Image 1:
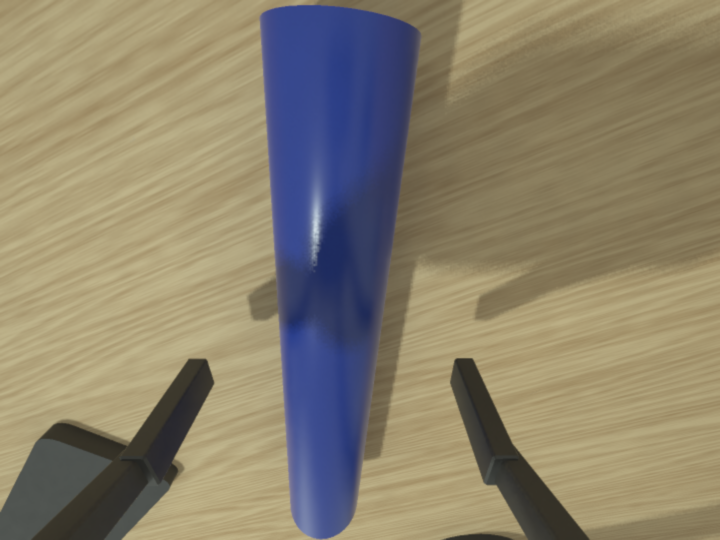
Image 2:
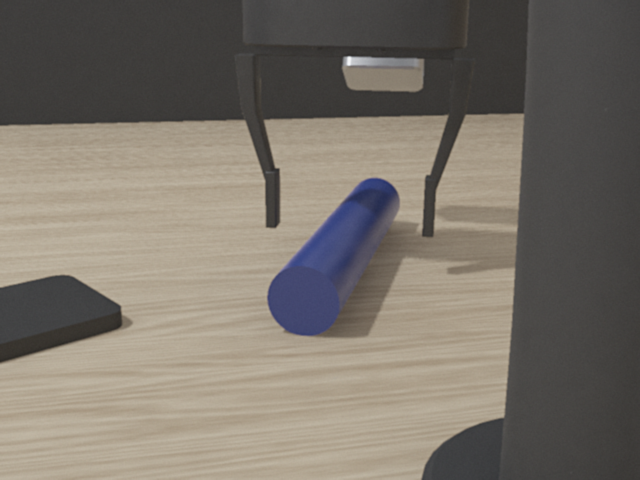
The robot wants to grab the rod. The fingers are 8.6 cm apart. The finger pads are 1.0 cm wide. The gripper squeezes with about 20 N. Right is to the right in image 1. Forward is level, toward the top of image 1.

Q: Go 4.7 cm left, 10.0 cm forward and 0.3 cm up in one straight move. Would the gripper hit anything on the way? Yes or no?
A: Yes
